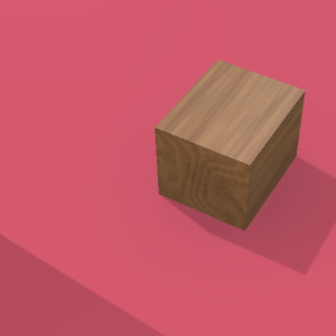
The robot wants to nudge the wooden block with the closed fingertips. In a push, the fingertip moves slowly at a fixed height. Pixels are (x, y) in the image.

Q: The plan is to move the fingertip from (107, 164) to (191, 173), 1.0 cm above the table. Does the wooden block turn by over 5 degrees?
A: Yes
